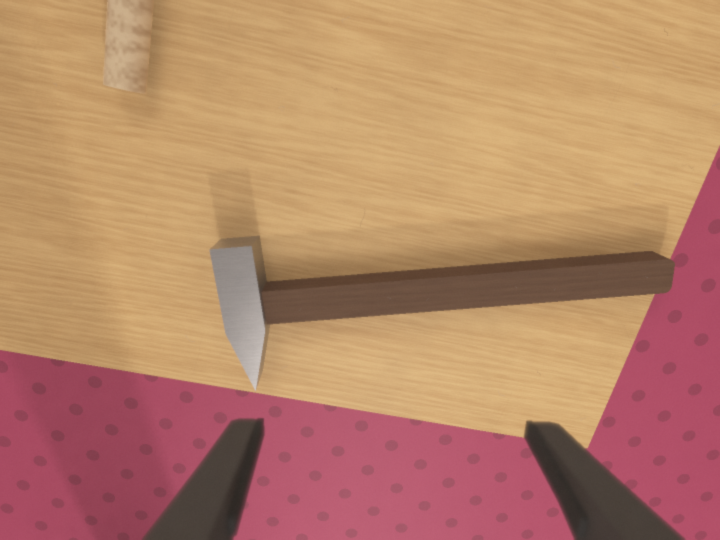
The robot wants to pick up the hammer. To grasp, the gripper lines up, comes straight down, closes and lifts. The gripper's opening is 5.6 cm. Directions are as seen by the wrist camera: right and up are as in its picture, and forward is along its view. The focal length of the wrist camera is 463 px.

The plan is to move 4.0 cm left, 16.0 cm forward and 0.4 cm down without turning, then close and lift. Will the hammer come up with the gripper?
No

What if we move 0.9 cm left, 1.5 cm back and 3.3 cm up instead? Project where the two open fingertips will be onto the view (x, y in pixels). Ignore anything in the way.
(194, 273) and (503, 278)

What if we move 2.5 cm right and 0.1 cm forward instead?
(382, 423) and (638, 426)
